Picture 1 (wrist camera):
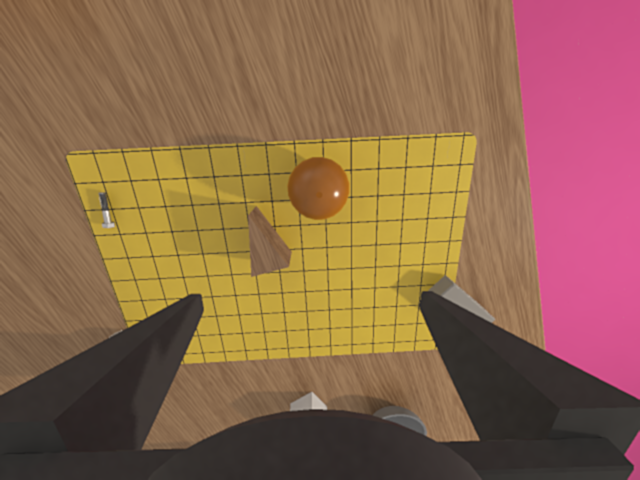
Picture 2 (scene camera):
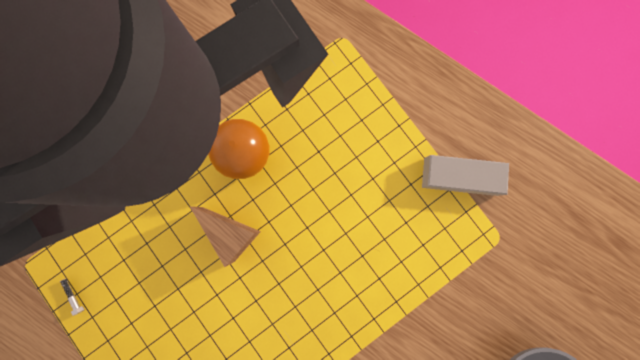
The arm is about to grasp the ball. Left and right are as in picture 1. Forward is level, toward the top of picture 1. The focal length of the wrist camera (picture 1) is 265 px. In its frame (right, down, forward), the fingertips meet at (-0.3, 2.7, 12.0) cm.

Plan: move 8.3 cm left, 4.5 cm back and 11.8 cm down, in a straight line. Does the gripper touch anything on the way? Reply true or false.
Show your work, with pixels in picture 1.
Path of the gripper's tip: (312, 300) to (222, 271)
Height above the table: 16.3 cm to 4.5 cm
Nothing is in the way.
Answer: false

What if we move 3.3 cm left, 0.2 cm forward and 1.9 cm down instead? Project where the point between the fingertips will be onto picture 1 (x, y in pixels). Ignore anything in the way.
(249, 277)

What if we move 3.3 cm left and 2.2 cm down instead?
(249, 277)

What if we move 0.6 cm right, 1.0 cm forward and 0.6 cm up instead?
(327, 287)

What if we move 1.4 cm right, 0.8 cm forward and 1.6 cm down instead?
(341, 268)

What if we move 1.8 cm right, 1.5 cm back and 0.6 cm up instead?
(353, 336)

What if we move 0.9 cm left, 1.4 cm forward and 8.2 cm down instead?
(300, 220)

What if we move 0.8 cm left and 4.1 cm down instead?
(299, 262)

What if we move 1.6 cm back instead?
(313, 329)
